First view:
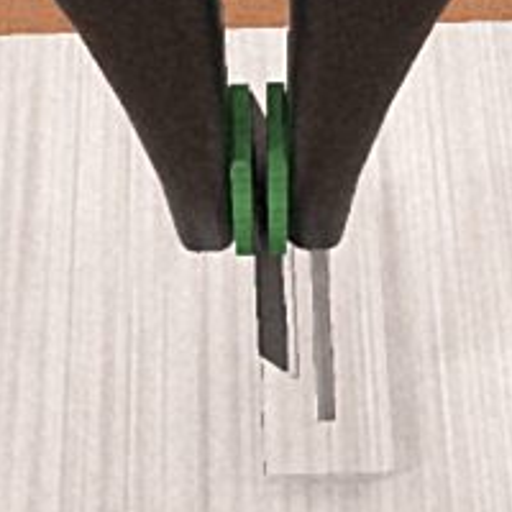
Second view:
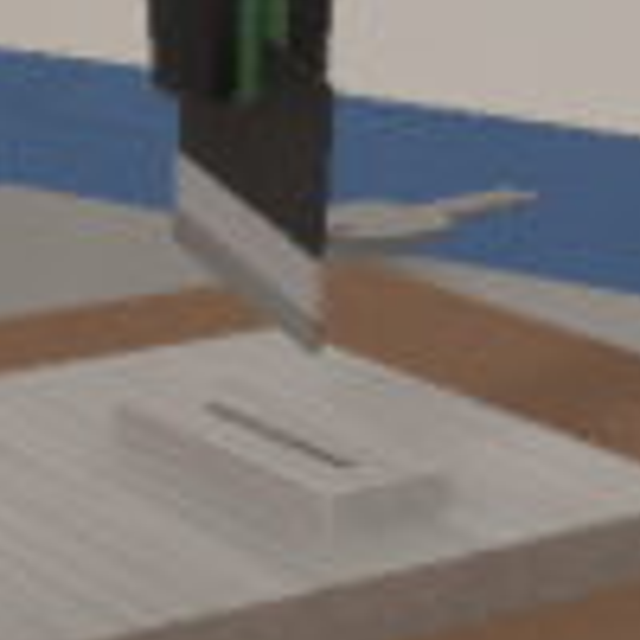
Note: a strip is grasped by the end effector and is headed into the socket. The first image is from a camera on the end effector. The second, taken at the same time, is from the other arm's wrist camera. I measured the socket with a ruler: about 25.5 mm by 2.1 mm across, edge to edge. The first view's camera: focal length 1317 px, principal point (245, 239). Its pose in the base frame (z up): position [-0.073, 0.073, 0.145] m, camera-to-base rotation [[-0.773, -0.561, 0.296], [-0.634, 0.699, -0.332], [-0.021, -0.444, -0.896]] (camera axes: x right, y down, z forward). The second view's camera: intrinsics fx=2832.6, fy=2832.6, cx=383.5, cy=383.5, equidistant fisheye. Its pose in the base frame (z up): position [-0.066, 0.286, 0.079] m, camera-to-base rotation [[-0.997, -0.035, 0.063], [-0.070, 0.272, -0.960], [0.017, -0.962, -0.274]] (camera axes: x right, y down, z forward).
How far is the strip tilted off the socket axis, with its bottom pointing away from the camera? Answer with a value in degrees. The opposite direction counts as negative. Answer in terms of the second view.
17
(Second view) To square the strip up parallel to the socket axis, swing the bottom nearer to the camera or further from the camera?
nearer
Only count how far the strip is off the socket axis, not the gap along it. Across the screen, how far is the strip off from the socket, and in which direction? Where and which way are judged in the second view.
3.2 mm to the left
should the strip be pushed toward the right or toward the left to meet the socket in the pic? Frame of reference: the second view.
toward the right
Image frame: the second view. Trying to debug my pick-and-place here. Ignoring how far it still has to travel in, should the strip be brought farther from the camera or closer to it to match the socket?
Farther
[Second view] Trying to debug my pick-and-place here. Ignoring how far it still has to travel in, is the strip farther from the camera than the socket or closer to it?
Closer
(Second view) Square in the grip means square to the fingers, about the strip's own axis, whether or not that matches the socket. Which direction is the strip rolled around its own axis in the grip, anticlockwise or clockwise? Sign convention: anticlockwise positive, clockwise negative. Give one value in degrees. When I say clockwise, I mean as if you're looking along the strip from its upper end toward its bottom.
1
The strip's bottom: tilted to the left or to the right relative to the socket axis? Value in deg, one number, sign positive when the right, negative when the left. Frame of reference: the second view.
-2
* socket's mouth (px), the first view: (322, 318)
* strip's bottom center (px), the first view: (290, 268)
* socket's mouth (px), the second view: (276, 432)
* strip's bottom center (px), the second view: (244, 294)
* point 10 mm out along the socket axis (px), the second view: (277, 334)
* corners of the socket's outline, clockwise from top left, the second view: (197, 403), (214, 400), (361, 463), (343, 467)
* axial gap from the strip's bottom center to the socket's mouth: 14.5 mm
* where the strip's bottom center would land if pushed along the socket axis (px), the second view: (243, 439)
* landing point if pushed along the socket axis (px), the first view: (289, 319)
